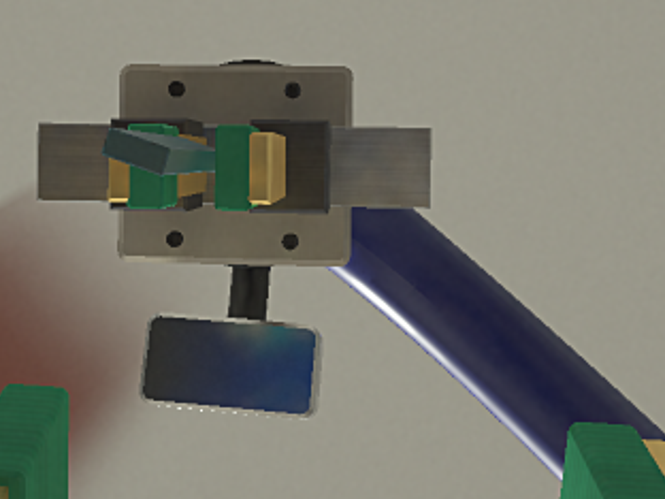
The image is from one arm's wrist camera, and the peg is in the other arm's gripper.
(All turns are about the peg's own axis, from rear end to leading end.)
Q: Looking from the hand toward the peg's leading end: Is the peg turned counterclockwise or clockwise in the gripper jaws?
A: counterclockwise
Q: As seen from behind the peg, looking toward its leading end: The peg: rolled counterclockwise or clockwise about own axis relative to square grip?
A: counterclockwise
